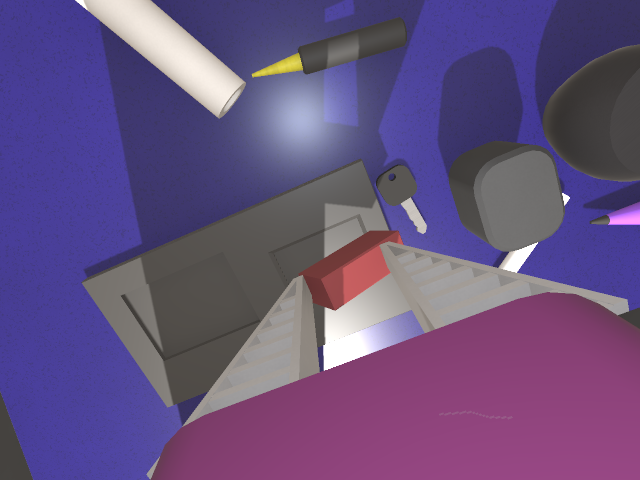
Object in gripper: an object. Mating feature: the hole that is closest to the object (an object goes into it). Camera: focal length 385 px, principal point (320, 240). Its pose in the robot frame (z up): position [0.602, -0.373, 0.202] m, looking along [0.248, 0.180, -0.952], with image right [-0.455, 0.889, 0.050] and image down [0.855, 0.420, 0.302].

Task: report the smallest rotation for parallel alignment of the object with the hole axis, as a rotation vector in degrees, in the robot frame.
[16, 25, 0]
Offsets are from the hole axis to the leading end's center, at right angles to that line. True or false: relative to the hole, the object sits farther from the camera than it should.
False
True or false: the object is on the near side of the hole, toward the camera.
True
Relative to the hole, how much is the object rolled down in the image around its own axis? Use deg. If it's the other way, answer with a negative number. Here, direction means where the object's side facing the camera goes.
-1
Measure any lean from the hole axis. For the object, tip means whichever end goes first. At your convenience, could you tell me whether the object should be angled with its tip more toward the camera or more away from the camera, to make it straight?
Toward
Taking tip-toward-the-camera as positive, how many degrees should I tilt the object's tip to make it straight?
10 degrees
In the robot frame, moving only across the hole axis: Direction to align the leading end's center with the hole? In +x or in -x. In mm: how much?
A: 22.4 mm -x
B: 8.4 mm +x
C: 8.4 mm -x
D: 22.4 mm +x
B
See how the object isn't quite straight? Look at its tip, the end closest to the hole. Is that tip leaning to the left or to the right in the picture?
Left
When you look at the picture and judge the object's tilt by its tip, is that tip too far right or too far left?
The tip is too far left.
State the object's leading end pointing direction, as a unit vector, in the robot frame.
[0.42, -0.27, -0.87]
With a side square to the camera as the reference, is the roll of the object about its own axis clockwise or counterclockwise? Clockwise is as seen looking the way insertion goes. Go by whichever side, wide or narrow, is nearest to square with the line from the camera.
Counterclockwise
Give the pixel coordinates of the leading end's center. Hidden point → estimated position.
(340, 264)
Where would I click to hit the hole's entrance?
(322, 254)
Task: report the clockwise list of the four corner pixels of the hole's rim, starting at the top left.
(272, 254), (357, 218), (371, 253), (289, 287)
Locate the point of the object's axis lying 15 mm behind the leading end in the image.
(359, 267)
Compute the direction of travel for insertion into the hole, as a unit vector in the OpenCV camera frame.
[-0.05, -0.30, 0.95]
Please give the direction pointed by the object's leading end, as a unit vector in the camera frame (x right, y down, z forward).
[-0.48, -0.02, 0.88]
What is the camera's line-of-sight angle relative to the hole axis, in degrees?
20°
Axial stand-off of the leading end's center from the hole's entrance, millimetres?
32.0 mm
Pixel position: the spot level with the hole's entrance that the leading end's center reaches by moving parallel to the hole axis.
(334, 243)
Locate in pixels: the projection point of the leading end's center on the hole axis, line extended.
(326, 277)
